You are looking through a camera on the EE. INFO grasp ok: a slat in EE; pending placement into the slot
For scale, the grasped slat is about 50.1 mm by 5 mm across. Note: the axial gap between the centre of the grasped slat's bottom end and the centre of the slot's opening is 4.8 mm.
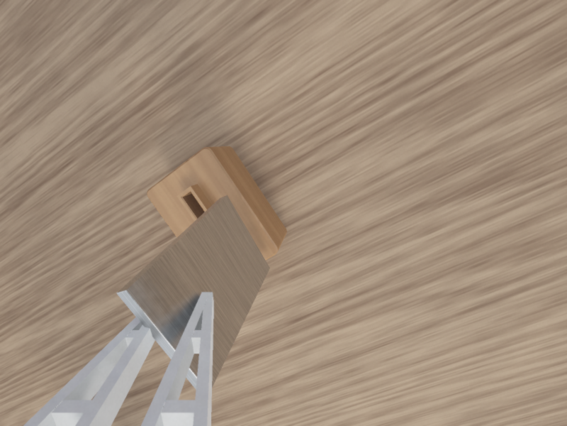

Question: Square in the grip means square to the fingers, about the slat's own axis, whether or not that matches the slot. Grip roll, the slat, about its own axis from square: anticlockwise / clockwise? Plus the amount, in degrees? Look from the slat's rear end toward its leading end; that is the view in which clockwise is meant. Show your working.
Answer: Across its leading end, its midline runs from [223, 196] to [266, 268]
Square in the fingers, that would run from [243, 193] to [248, 269]
So it's rolled about 27° anticlockwise
=> anticlockwise, 27°
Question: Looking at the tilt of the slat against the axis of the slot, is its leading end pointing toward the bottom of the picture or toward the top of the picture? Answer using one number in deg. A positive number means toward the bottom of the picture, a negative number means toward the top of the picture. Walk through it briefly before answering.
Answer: Leading end at [246, 234]
50 mm back along its center line: [202, 295]
If it were straight, that would be at [211, 272]
The difference has a component of 26.2 px toward the bottom of the picture
At about 2.22 px/mm, that's 26.2 / 2.22 = 11.8 mm
Its rear end leans asin(11.8 / 50) = 14° that way, so its leading end points toward the top of the picture
=> -14
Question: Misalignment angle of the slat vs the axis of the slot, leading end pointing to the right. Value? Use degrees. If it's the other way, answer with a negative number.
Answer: +6
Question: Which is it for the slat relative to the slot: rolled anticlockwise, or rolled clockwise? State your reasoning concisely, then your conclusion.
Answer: Across its leading end, its midline runs from [223, 196] to [266, 268]
Matched to the slot, that would run from [218, 199] to [272, 266]
So it's rolled about 9° clockwise
=> clockwise
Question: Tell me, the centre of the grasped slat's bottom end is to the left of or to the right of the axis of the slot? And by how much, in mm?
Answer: right, 22.9 mm
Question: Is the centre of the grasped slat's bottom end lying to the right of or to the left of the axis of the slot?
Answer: right
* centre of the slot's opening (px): [211, 230]
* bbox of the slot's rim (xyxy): [181, 191, 239, 268]
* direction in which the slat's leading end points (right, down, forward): [0.26, -0.45, 0.85]
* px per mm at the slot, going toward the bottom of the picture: 1.6
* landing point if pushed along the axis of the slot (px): [248, 231]
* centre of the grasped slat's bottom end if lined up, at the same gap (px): [207, 233]
